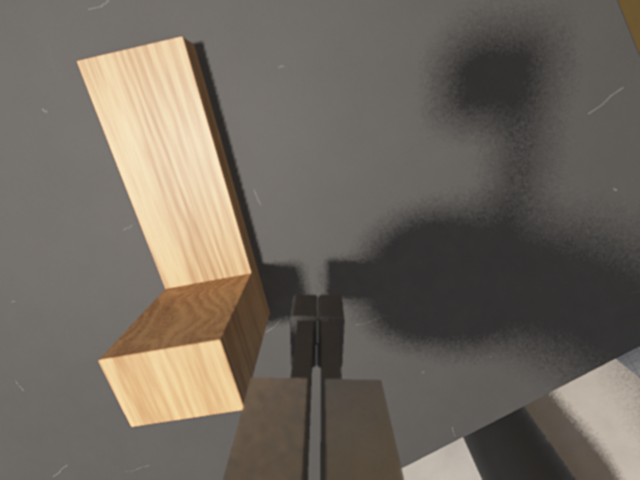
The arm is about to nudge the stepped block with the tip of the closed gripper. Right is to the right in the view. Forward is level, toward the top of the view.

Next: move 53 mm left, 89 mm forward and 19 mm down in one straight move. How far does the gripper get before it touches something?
All the way

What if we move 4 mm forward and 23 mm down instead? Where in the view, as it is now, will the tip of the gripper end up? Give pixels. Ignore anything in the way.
(318, 284)

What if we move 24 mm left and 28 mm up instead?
(248, 361)

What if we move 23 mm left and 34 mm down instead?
(274, 282)
